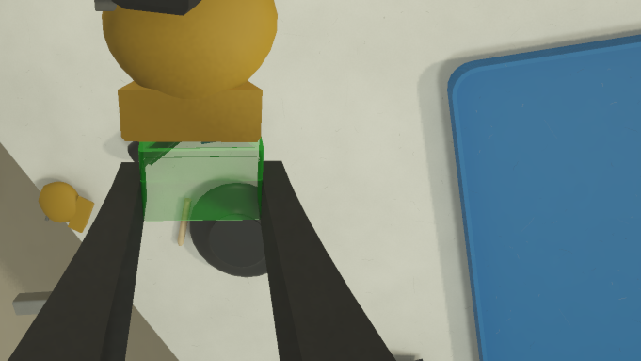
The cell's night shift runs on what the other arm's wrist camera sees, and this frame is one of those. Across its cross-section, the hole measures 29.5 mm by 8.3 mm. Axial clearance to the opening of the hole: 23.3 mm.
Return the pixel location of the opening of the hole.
(200, 139)
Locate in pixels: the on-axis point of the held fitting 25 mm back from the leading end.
(189, 16)
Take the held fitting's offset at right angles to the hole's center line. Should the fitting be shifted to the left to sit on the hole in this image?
No
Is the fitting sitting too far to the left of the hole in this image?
Yes
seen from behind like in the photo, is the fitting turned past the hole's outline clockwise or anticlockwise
clockwise
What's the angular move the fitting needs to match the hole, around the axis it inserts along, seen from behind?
2 degrees counterclockwise
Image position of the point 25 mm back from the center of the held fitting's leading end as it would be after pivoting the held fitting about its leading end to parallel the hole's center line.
(189, 17)
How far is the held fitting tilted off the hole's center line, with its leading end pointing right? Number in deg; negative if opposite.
0
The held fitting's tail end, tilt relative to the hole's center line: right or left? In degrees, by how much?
0 degrees
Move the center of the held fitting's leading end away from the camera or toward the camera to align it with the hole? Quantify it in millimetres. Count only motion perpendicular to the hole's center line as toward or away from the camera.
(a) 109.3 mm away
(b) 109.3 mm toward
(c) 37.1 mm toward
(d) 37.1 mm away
d
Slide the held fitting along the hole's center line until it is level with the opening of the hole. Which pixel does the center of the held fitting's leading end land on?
(193, 224)
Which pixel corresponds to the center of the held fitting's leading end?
(191, 133)
